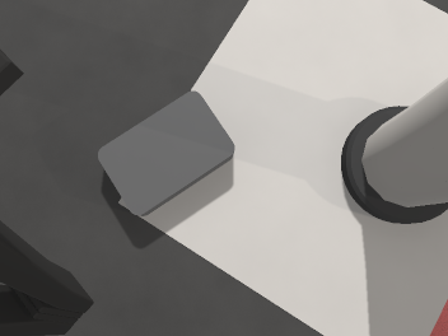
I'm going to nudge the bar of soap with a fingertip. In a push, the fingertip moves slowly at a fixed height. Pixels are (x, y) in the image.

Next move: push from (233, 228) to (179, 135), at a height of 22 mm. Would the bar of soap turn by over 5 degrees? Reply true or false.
true
